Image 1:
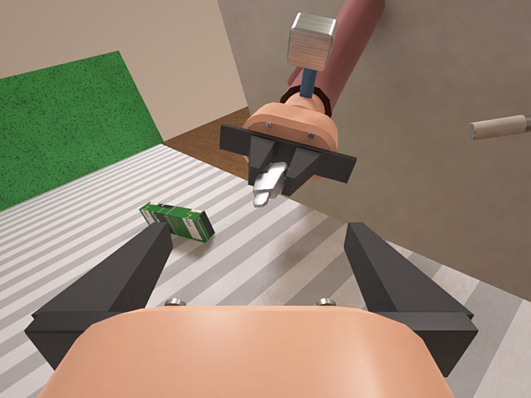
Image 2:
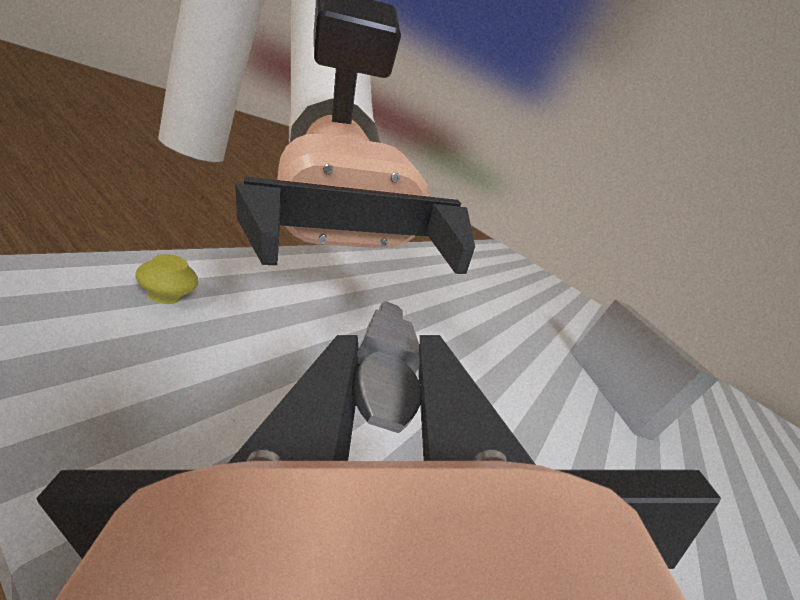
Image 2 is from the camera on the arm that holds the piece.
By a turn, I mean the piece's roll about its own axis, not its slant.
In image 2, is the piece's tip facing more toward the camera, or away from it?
Away
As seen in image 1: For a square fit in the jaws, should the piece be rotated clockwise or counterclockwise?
Clockwise
